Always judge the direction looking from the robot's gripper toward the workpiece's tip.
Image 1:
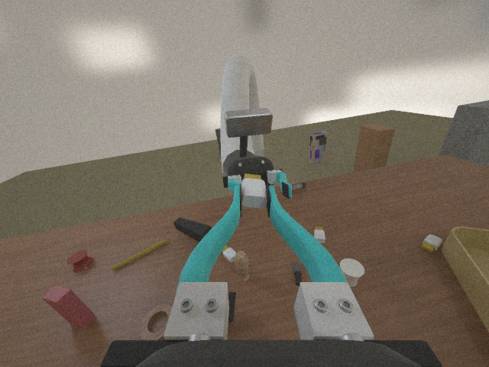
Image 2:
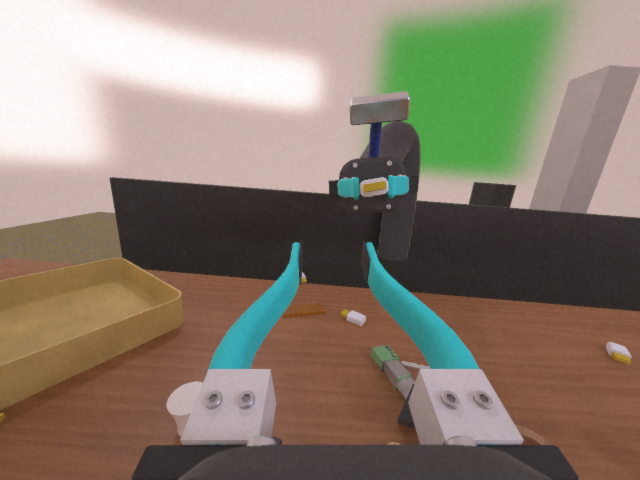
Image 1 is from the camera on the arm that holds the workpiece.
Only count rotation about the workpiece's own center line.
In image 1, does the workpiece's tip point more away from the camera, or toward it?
Away

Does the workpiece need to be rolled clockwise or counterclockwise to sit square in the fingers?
Counterclockwise
